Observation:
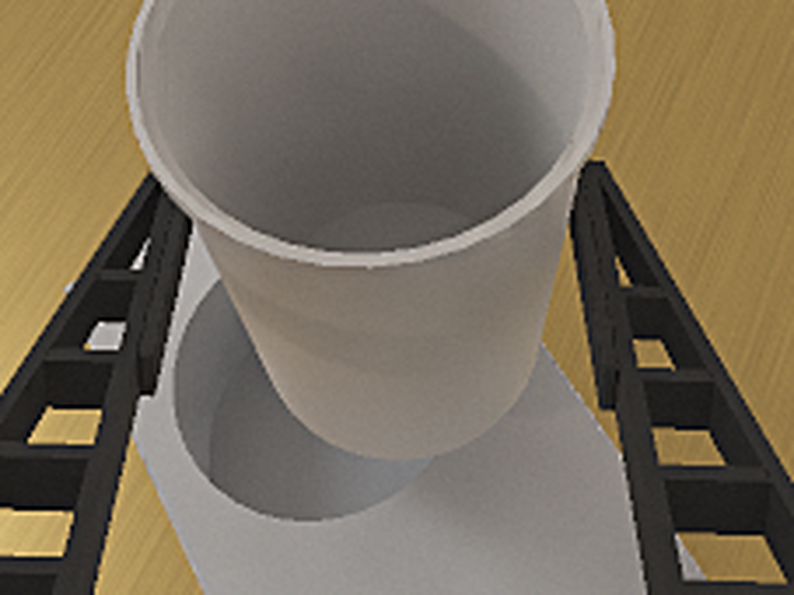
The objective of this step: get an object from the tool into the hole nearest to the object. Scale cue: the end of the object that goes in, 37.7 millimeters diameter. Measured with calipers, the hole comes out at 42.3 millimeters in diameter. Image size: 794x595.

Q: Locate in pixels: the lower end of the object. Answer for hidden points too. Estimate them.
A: (400, 321)

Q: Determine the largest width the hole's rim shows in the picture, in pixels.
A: 303 px

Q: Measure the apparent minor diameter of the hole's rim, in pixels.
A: 278 px

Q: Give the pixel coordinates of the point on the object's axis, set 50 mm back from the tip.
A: (375, 109)

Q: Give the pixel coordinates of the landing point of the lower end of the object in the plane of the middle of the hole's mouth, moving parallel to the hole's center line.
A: (411, 360)

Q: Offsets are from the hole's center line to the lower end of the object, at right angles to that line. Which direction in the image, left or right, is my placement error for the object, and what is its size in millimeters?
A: Right, 13 mm

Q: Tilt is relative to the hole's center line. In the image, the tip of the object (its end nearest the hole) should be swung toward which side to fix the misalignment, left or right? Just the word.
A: right

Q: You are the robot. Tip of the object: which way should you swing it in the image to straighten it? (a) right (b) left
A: a
